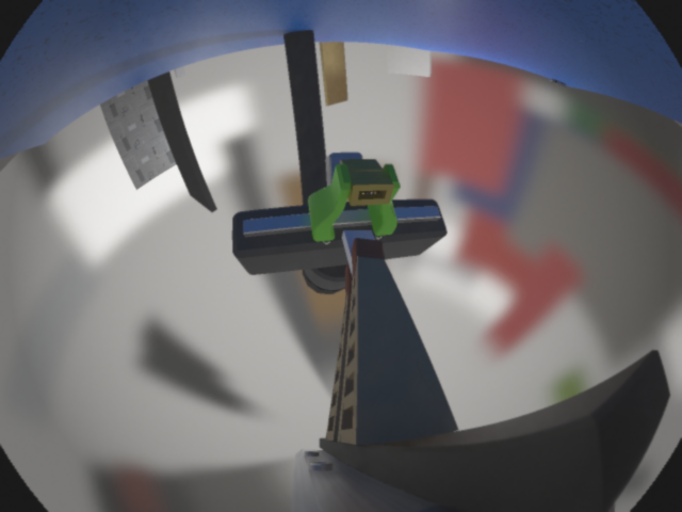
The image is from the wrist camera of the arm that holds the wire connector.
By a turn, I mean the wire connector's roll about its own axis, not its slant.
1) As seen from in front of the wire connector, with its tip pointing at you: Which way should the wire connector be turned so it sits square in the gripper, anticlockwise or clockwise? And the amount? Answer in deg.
0.0°
